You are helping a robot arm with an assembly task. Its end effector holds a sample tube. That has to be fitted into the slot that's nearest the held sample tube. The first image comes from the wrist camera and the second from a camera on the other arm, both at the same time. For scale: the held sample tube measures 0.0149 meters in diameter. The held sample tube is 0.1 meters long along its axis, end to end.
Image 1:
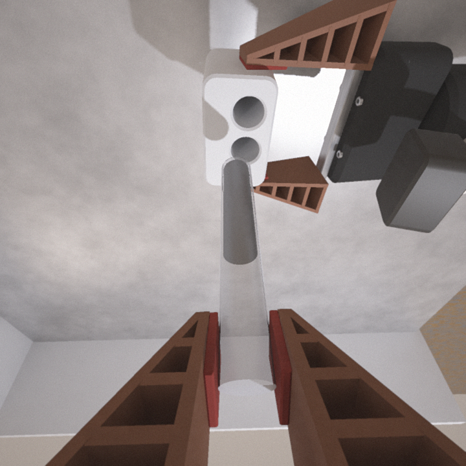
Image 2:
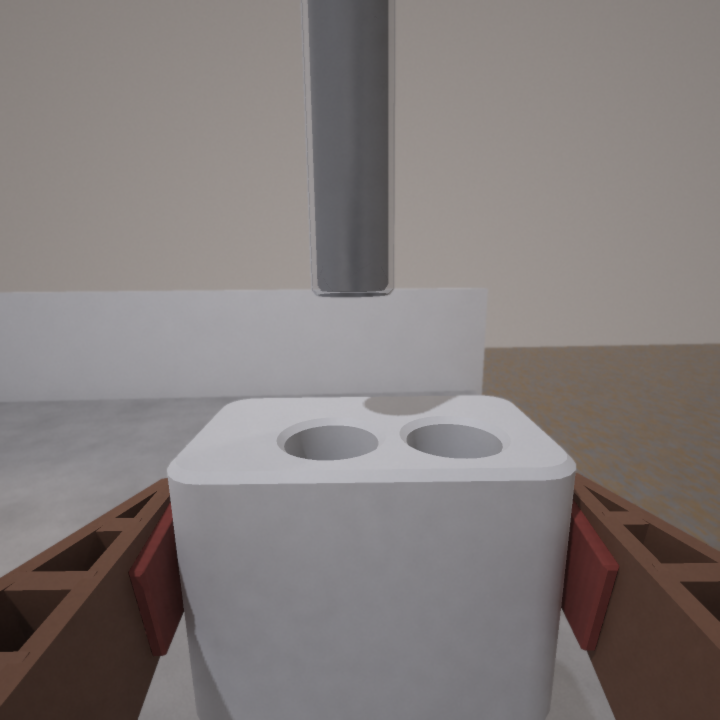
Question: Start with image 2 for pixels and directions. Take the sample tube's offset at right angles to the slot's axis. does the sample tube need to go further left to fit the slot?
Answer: yes

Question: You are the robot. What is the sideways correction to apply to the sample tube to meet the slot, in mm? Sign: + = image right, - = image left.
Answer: -4.4 mm

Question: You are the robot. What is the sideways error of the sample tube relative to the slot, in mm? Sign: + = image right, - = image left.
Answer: +4.4 mm

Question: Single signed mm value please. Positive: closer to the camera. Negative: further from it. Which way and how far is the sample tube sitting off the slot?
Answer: -6.1
